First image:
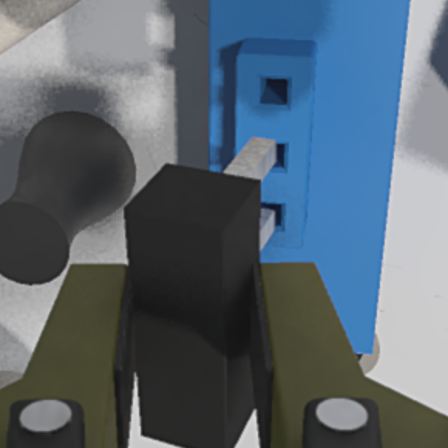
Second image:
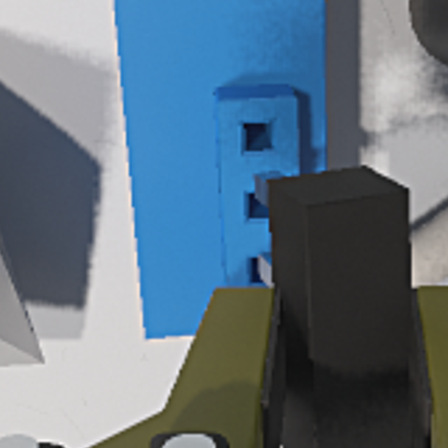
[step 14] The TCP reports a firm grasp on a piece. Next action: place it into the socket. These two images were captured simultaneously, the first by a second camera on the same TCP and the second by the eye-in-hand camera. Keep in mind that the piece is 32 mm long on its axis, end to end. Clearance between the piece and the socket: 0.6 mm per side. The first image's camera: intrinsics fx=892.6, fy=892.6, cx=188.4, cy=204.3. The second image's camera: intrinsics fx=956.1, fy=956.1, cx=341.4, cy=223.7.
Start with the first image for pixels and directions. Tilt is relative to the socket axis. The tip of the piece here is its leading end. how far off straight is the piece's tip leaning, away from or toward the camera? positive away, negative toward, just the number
-6°

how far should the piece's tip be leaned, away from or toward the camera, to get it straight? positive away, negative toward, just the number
+6°

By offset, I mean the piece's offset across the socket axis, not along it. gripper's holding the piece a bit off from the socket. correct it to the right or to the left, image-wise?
to the left

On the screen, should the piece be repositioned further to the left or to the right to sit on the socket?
It should be repositioned further to the left.

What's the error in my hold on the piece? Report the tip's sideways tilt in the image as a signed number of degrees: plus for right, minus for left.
12°

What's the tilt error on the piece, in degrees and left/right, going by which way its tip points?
12° right
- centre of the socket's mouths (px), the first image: (270, 156)
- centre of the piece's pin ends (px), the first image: (263, 218)
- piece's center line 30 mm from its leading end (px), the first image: (185, 332)
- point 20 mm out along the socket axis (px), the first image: (257, 207)
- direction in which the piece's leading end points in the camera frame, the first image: [0.40, -0.48, 0.78]
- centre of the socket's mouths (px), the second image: (262, 206)
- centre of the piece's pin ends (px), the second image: (270, 263)
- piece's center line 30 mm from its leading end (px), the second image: (354, 341)
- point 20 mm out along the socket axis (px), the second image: (276, 252)
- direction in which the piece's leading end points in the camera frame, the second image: [-0.40, -0.28, 0.88]
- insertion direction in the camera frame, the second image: [-0.18, -0.36, 0.92]
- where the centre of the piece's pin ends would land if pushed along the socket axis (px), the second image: (254, 207)
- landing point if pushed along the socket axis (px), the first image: (277, 156)
